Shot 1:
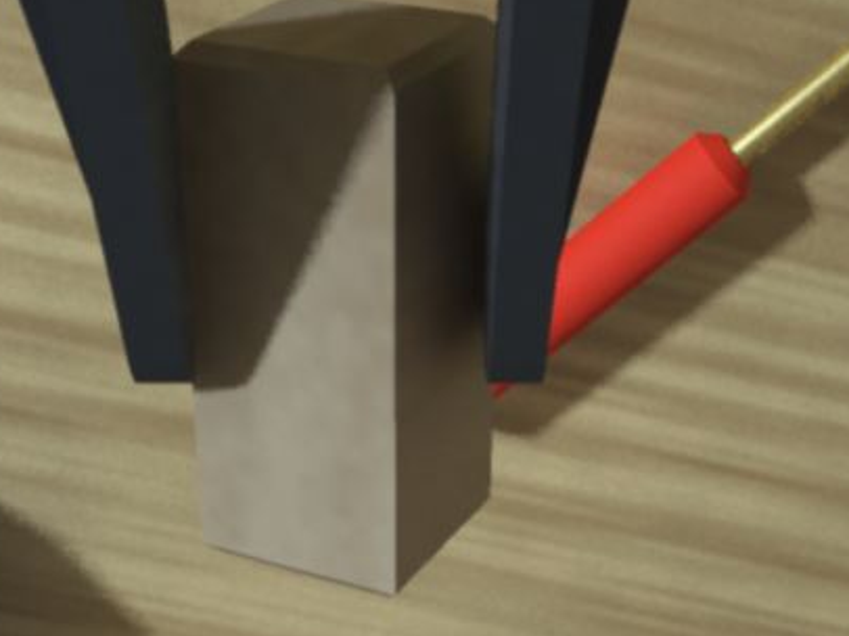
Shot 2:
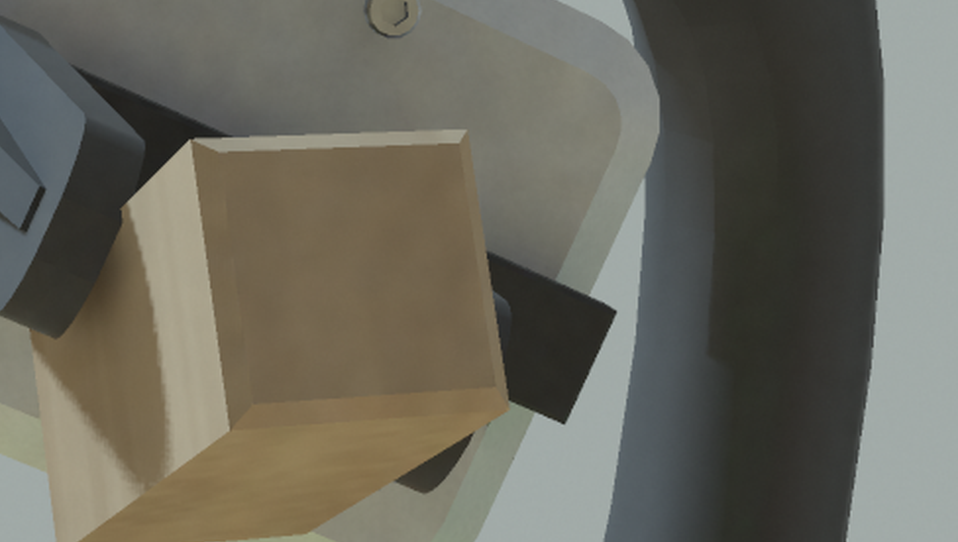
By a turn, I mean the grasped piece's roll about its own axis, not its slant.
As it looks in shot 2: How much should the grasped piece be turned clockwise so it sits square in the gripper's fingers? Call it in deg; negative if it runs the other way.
27

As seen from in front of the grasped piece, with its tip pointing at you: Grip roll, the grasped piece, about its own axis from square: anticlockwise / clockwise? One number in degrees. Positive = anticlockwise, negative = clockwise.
27

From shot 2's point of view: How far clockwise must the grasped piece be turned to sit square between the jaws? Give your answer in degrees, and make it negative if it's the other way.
27

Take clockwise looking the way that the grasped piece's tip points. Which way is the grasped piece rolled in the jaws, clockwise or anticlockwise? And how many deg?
27 degrees clockwise

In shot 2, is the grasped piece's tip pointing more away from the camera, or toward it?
Toward
